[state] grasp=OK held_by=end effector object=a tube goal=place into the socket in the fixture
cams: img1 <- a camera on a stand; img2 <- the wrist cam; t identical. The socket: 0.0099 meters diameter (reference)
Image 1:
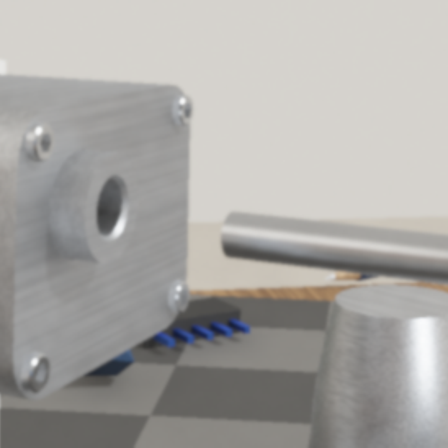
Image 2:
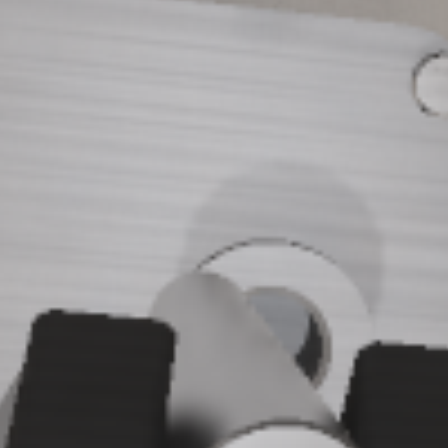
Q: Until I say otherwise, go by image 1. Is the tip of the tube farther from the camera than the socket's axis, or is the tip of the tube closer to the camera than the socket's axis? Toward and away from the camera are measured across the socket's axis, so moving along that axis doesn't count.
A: Farther
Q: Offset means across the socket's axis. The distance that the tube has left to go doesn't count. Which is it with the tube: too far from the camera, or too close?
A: Too far from the camera, 7 mm.
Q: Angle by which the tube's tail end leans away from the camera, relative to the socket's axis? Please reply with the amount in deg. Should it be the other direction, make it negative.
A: -3
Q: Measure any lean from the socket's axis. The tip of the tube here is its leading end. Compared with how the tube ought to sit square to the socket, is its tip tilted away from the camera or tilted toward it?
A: Away from the camera
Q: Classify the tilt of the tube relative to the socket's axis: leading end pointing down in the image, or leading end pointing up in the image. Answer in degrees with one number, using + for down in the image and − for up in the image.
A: 0
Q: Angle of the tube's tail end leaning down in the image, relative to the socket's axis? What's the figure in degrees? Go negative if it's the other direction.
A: 0
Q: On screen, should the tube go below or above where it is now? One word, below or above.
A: above
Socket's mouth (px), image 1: (112, 208)
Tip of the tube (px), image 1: (231, 234)
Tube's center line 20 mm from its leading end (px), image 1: (338, 246)
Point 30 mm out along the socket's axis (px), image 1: (271, 224)
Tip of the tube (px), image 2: (200, 322)
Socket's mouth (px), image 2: (268, 350)
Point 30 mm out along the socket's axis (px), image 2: (279, 396)
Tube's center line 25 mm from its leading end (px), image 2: (216, 364)
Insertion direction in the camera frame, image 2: [-0.16, 0.12, 0.98]
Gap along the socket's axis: 20 mm
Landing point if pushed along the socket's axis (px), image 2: (202, 301)
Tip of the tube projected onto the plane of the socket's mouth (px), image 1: (129, 223)
